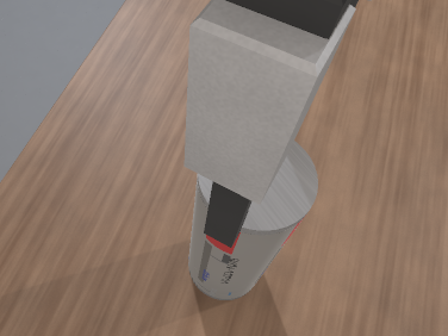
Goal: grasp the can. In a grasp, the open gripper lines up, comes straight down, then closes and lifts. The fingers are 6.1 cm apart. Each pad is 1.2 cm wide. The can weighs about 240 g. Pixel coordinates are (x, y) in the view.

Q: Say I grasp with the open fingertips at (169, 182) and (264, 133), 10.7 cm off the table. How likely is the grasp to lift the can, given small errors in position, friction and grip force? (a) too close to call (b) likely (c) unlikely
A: c
